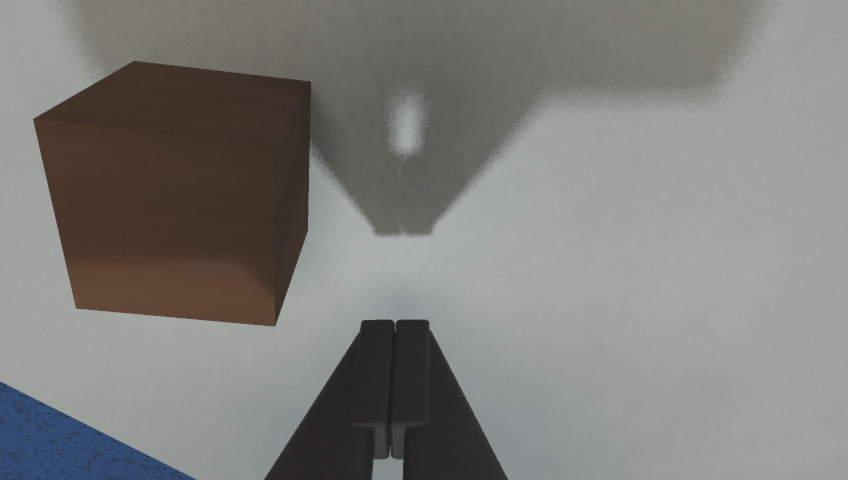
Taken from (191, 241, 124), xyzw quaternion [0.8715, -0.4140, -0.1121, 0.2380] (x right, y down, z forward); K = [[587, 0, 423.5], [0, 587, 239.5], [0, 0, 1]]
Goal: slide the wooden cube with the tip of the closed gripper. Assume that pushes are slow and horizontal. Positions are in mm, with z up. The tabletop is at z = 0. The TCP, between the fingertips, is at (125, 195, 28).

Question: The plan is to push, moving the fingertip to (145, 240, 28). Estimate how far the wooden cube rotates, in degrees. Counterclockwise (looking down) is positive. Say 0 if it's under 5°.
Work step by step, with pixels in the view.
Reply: The push goes from (395, 335) to (257, 133).
In the view, it goes mostly up.
The center of mass is at (201, 187). Projected to the push's height, it's at (185, 209).
The push's line passes right of the center of mass.
Pushing up, right of the center of mass, turns it counterclockwise.
Answer: 25

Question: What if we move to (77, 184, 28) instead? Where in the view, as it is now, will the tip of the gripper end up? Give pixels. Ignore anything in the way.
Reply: (312, 473)

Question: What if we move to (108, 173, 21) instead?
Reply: (424, 402)

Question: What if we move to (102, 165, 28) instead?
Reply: (435, 450)

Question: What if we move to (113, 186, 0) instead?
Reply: (397, 309)
